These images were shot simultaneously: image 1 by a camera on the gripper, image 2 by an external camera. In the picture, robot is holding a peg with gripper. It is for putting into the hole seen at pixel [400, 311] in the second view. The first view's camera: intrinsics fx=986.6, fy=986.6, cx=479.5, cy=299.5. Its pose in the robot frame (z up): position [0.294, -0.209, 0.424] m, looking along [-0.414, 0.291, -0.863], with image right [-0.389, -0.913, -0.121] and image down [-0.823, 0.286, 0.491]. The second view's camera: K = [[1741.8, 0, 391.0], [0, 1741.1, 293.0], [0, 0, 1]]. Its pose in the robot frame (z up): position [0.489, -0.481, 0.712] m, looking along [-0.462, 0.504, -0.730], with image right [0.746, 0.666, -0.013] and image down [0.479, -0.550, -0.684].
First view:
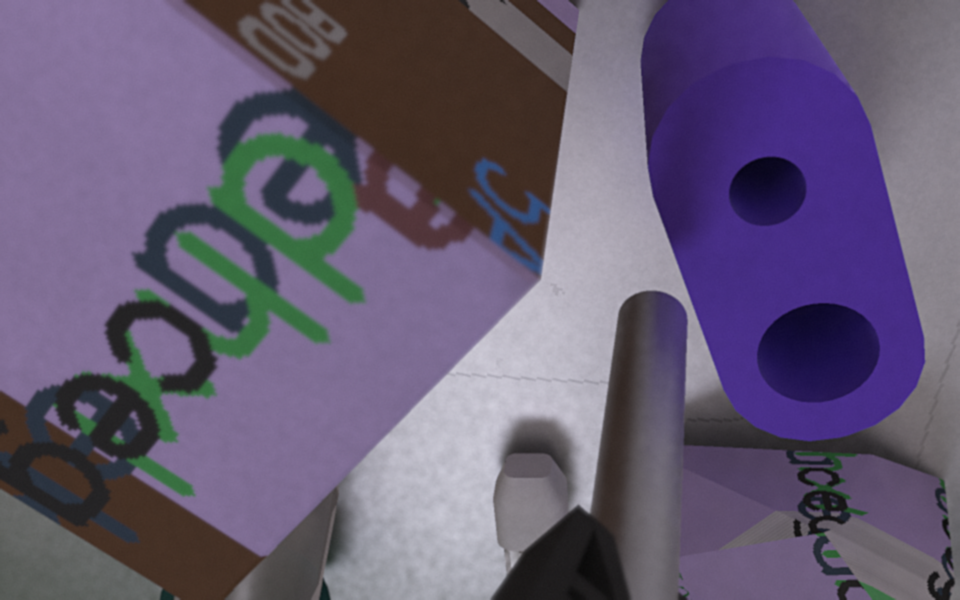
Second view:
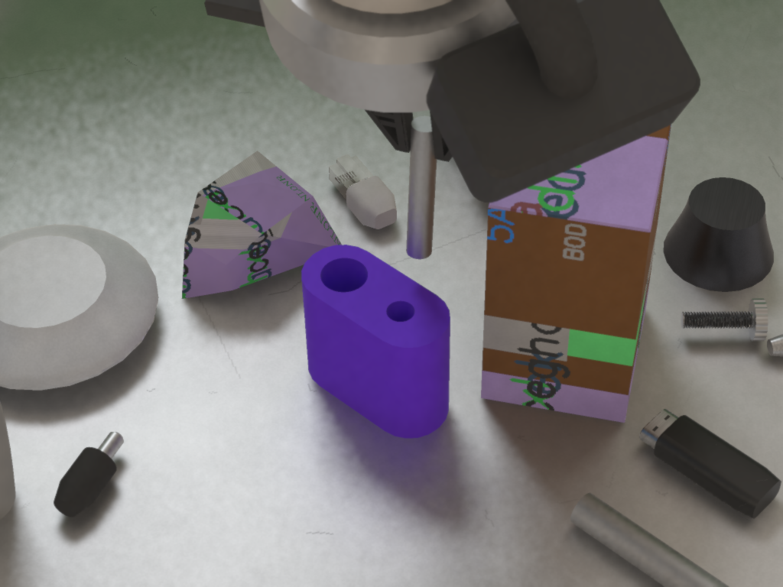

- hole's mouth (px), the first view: [767, 191]
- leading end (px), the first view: [652, 319]
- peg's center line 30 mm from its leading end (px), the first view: [636, 500]
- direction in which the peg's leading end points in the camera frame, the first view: [0.19, -0.54, 0.82]
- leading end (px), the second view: [419, 250]
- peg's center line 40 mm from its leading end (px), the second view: [423, 148]
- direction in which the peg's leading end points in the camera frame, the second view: [-0.03, 0.75, 0.67]
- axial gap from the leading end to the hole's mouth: 9.6 mm
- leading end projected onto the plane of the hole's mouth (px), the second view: [419, 272]
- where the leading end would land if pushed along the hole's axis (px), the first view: [650, 280]
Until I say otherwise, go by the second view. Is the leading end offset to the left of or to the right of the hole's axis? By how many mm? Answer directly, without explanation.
right, 5.9 mm
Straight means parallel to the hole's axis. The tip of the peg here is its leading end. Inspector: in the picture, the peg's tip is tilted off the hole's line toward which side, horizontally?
Left
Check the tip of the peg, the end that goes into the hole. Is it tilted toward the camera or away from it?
Toward the camera
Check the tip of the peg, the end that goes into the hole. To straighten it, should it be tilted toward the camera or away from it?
Away from it
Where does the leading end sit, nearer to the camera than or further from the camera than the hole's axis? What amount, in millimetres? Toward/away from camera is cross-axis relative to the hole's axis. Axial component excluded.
further, 16.9 mm
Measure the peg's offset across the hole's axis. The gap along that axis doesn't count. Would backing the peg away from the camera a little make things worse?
Yes
